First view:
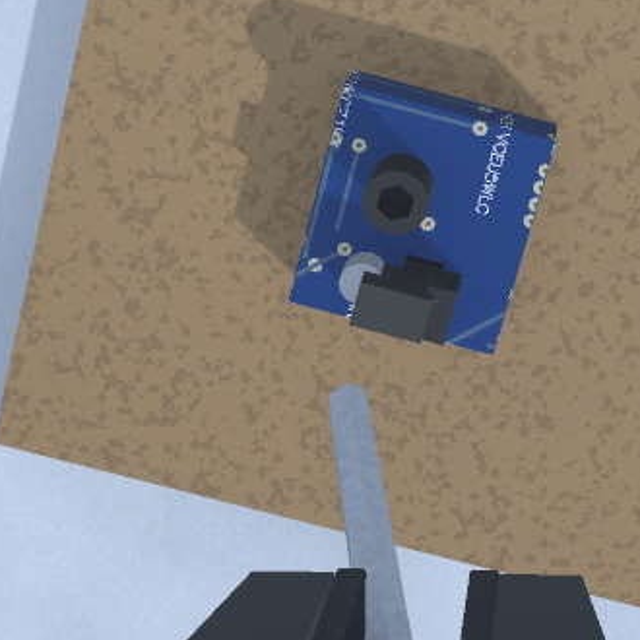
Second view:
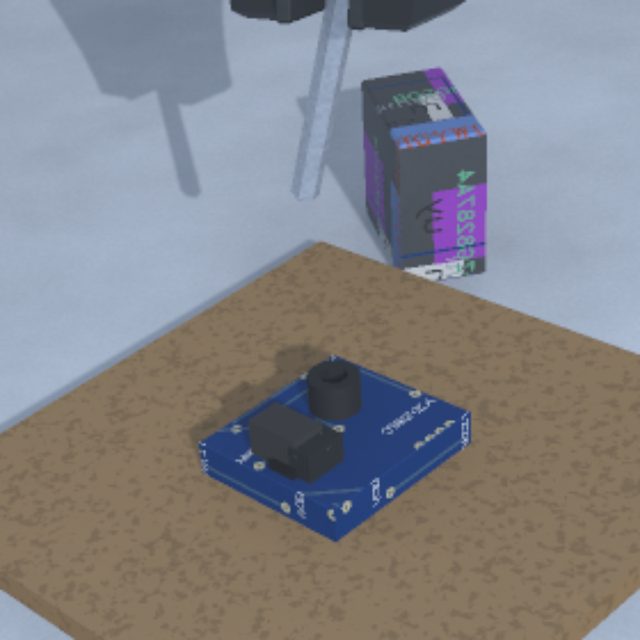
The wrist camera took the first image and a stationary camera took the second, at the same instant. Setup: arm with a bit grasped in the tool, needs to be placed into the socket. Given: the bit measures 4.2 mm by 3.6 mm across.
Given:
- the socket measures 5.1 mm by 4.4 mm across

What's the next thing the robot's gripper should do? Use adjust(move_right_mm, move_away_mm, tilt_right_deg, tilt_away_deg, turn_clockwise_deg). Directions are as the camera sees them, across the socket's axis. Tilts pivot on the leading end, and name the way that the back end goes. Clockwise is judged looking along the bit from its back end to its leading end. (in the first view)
adjust(-1.8, -5.3, -17, 1, 15)
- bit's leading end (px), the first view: (347, 400)
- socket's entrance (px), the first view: (395, 202)
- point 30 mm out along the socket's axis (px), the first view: (352, 324)
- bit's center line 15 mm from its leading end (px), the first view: (364, 508)
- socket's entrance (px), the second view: (333, 374)
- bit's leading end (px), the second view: (304, 194)
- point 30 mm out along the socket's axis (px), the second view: (323, 204)
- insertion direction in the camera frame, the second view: [0.14, 0.77, 0.62]
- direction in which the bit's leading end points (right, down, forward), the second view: [-0.06, 0.63, 0.78]
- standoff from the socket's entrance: 34.4 mm
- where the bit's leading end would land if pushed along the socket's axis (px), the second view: (318, 393)
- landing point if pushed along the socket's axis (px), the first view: (396, 243)
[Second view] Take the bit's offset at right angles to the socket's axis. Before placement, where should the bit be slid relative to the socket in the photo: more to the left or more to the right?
It should be slid more to the right.
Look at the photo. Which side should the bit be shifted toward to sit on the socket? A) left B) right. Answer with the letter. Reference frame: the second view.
B
